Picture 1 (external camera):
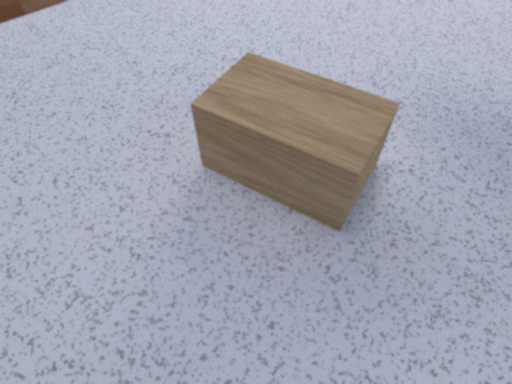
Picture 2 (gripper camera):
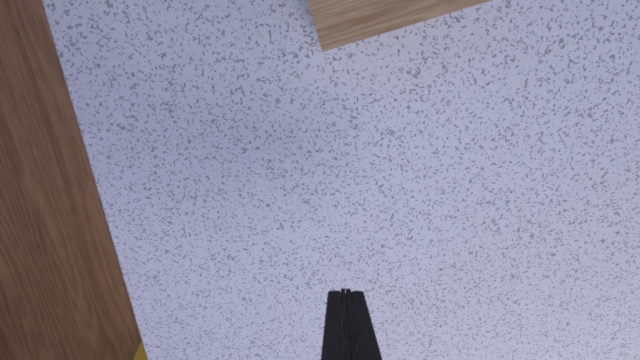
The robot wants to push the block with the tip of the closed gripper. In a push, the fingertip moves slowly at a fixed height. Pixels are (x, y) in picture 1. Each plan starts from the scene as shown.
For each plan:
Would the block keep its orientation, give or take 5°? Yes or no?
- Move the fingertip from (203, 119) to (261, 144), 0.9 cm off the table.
Yes
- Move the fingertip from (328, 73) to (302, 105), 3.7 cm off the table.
Yes
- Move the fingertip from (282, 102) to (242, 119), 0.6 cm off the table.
No
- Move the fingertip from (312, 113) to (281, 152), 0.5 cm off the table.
No
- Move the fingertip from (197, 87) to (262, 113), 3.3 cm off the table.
Yes
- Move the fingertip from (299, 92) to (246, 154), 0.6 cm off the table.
No
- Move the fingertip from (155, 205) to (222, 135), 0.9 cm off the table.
No
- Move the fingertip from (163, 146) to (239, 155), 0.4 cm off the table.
Yes
